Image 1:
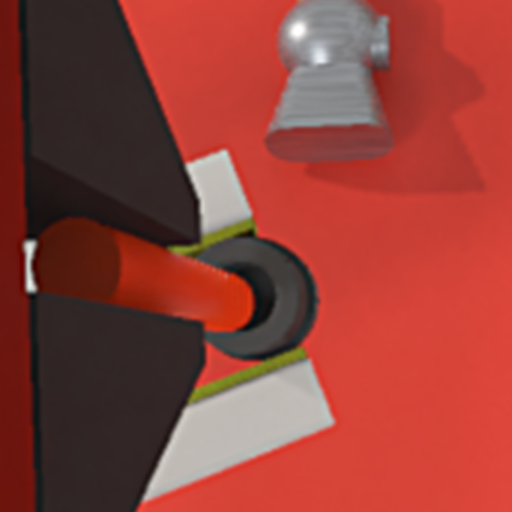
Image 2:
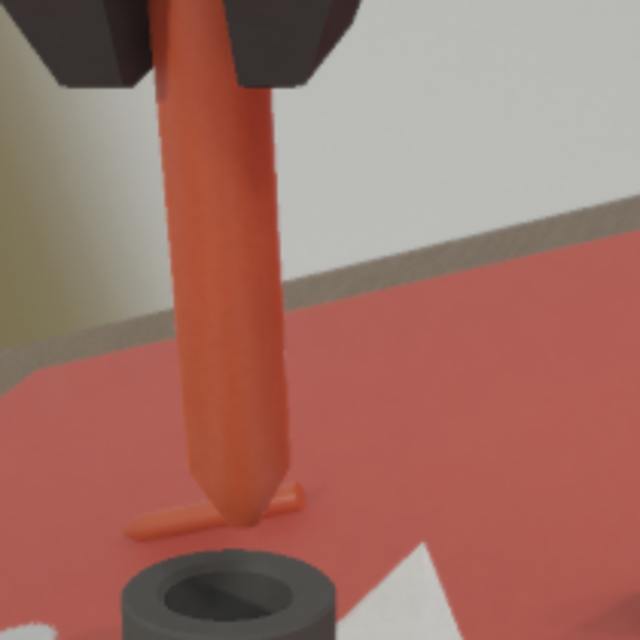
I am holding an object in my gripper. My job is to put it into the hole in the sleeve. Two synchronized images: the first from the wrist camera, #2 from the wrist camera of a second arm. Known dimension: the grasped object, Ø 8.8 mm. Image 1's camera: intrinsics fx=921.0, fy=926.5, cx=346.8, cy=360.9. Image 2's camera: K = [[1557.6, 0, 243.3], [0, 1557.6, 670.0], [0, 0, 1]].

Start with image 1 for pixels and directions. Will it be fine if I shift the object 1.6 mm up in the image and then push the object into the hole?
Not yet. Swing the object's back end 4° right, pivoting on its tip. Then make that move, and push it straight in.
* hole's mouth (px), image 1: (241, 296)
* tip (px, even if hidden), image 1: (233, 304)
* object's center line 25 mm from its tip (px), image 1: (188, 293)
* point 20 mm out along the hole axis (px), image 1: (218, 290)
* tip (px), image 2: (243, 521)
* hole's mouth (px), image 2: (228, 589)
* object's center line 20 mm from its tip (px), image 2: (228, 296)
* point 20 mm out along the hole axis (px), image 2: (223, 372)
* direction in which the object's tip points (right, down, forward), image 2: [0.06, 0.86, 0.51]
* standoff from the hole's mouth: 6.8 mm
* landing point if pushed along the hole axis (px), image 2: (245, 593)
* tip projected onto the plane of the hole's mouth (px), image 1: (240, 306)
